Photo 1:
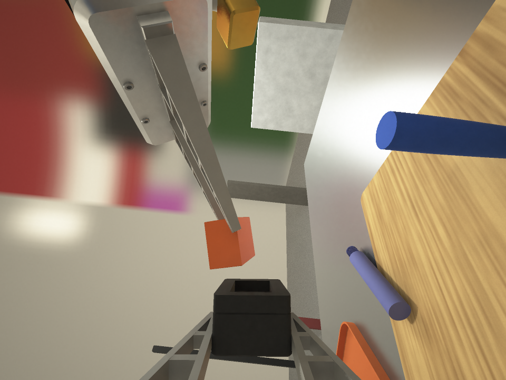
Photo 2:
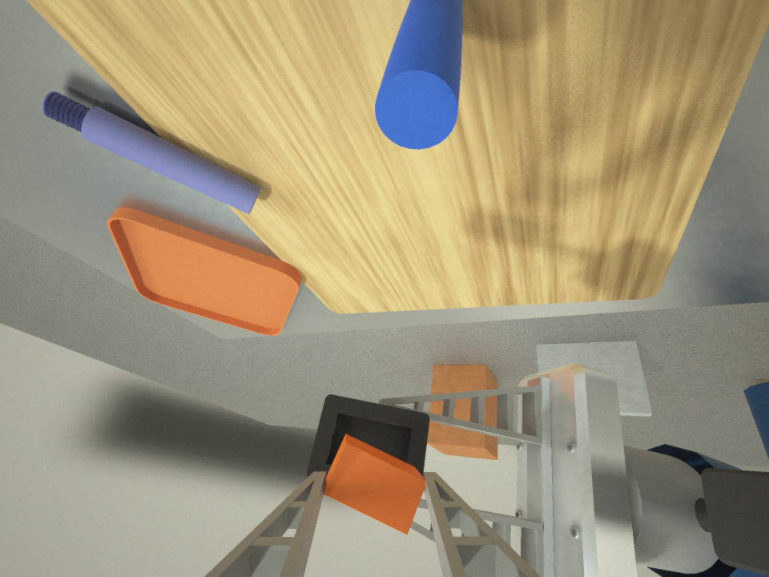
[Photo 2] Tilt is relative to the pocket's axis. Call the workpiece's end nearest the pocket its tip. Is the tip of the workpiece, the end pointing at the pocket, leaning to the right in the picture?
No
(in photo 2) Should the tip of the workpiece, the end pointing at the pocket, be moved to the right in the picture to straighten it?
Yes
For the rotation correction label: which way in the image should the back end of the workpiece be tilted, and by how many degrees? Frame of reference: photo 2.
Left, 3°
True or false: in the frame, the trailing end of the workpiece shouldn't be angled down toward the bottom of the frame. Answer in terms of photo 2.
True
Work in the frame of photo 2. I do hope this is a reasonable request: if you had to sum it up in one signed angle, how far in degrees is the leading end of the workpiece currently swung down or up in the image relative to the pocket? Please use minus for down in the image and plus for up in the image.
+10°
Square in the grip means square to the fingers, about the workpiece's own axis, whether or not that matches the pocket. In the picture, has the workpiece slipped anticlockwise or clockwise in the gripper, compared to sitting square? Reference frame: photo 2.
clockwise
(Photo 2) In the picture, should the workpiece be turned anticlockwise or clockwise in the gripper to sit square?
anticlockwise
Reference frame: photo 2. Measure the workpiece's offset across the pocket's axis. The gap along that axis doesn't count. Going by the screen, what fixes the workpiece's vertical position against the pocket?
Bring it higher
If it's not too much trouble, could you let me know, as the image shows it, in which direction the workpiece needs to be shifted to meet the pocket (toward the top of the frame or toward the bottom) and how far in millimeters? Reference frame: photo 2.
Toward the top of the frame, 9.7 mm
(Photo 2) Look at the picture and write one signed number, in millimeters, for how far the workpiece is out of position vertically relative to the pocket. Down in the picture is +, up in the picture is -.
+9.7 mm
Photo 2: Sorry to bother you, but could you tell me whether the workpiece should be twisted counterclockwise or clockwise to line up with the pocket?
Counterclockwise
